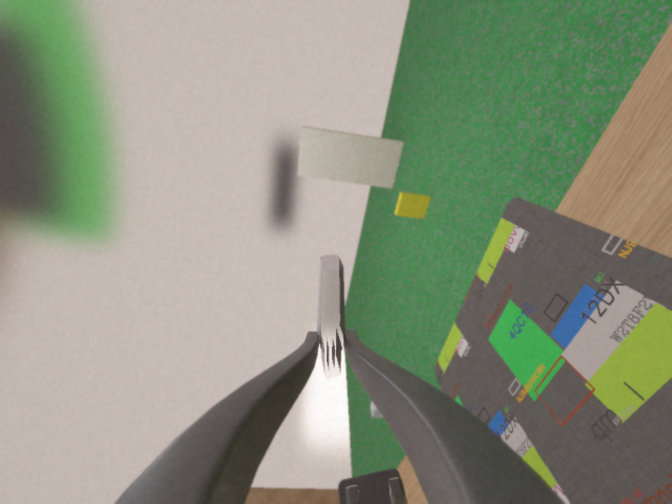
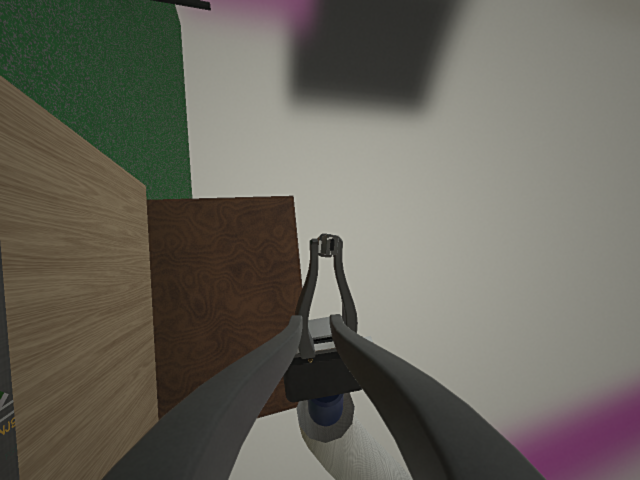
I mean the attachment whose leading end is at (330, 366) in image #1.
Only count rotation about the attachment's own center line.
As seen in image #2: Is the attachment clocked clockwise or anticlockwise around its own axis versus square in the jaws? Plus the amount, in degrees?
Clockwise, 11°
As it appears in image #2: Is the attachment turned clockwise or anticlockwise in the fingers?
Clockwise
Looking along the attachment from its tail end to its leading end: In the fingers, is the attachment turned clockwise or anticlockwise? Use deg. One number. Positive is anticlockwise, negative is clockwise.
11
